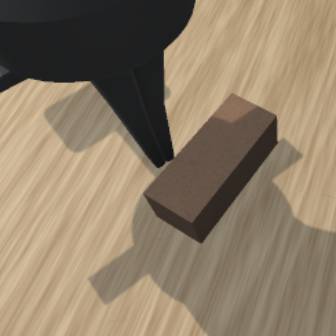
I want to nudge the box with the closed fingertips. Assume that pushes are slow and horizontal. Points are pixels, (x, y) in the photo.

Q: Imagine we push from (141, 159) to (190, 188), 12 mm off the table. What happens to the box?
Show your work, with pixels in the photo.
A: In the photo, it goes mostly right.
The center of mass is at (217, 165).
The push's line passes below the center of mass.
Pushing right, below the center of mass, turns it counterclockwise.
Answer: It slides, and turns counterclockwise by about 25° (seen from above).
